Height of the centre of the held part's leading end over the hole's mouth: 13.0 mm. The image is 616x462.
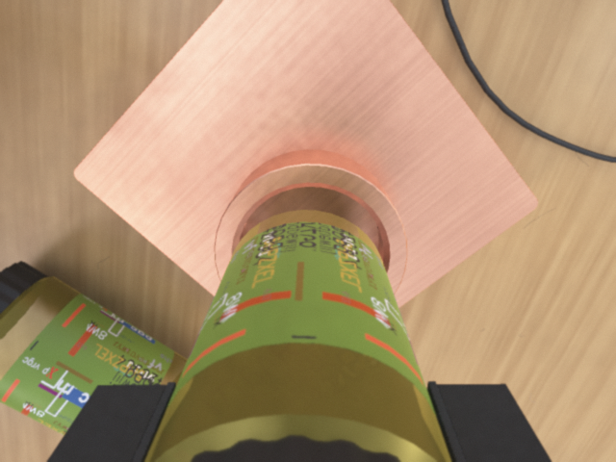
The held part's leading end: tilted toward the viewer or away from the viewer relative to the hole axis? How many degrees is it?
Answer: 0°
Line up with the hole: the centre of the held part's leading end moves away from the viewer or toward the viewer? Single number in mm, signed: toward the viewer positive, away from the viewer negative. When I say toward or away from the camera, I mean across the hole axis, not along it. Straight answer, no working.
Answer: 1
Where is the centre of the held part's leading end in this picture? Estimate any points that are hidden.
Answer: (306, 280)
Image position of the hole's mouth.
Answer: (310, 259)
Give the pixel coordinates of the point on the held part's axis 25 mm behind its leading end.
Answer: (304, 327)
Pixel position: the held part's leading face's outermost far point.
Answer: (305, 338)
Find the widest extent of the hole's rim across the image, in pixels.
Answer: 147
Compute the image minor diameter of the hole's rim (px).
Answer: 132
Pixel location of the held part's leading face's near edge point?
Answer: (308, 213)
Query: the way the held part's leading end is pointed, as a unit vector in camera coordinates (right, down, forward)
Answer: [0.00, -0.38, 0.92]
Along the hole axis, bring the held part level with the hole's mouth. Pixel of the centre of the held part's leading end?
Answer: (307, 262)
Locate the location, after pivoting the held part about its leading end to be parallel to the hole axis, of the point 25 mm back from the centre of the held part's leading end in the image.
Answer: (304, 326)
